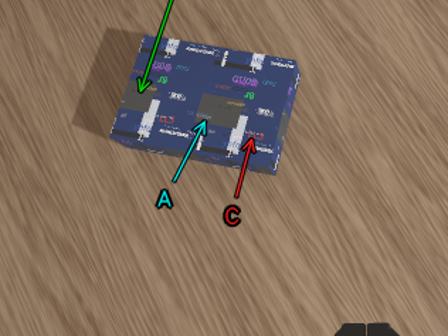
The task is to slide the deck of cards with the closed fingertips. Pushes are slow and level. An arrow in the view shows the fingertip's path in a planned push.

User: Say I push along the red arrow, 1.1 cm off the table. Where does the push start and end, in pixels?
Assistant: From [236, 196] to [251, 139]

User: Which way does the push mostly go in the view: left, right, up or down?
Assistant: up

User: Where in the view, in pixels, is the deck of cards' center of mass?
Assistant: [209, 104]

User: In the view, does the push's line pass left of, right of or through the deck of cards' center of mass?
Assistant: Right of it

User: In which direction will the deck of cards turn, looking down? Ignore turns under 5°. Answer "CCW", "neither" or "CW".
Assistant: CCW
